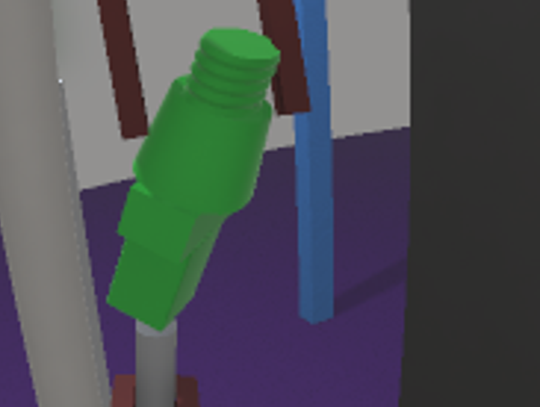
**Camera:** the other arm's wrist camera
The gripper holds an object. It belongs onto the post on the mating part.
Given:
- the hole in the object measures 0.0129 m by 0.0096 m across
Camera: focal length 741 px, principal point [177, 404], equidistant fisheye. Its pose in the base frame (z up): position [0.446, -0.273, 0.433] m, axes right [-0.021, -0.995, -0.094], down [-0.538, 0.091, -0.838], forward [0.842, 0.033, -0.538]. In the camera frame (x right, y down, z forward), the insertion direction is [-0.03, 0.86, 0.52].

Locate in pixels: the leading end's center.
[150, 299]
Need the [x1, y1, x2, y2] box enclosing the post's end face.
[135, 313, 176, 336]
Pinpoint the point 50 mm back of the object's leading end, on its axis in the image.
[230, 76]
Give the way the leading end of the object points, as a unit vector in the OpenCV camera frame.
[-0.29, 0.67, 0.68]
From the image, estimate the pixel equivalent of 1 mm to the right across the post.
4.7
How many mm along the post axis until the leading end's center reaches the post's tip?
7.0 mm
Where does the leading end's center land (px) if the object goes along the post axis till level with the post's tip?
[150, 330]
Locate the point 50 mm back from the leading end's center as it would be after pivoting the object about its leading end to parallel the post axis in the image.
[154, 51]
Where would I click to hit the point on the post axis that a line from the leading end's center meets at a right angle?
[156, 294]
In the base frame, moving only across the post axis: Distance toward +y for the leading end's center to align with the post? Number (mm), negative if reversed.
-1.2
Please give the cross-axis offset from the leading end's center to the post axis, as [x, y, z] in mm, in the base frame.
[2.9, -1.2, -0.2]
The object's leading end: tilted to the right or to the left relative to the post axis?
left
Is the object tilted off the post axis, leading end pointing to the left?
yes
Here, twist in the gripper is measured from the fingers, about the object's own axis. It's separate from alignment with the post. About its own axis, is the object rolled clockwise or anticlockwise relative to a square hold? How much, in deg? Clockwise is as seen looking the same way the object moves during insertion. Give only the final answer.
clockwise, 30 deg
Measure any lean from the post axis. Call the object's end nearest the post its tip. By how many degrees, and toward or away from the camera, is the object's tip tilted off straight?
14 degrees, away from the camera.
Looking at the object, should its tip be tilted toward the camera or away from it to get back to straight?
toward
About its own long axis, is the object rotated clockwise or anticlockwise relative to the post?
clockwise
